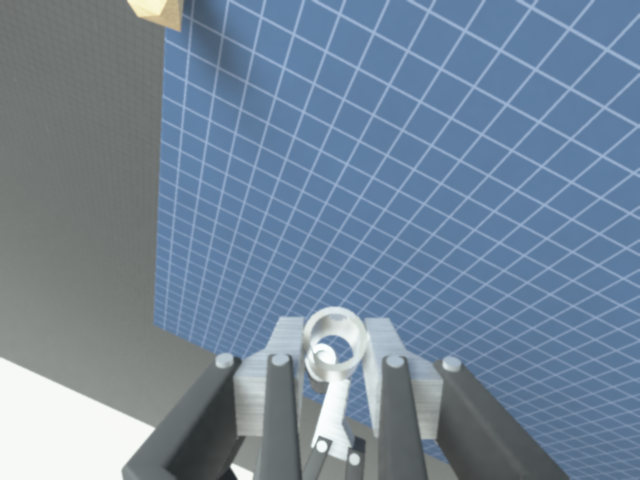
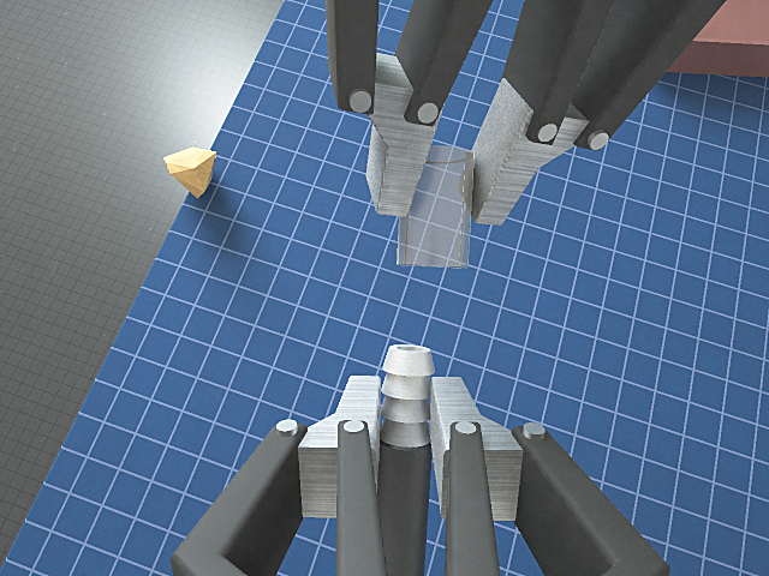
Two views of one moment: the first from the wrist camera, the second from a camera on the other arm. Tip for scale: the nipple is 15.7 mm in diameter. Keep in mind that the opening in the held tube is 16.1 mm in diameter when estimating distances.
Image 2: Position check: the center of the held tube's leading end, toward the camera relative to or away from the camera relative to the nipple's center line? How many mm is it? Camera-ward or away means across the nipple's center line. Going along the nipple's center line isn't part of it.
toward, 0.5 mm
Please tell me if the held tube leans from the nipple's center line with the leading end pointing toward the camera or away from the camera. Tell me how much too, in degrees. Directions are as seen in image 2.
0°
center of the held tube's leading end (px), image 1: [333, 355]
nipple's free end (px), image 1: [322, 358]
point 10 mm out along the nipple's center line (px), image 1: [322, 354]
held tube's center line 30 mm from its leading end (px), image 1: [334, 339]
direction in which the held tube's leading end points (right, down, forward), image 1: [0.02, 0.44, 0.90]
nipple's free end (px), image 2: [409, 348]
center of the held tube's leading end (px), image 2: [432, 266]
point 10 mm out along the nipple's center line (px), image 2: [412, 315]
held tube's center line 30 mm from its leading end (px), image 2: [437, 162]
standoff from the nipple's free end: 24.6 mm
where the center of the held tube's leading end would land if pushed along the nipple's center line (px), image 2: [426, 350]
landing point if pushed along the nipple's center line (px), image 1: [331, 363]
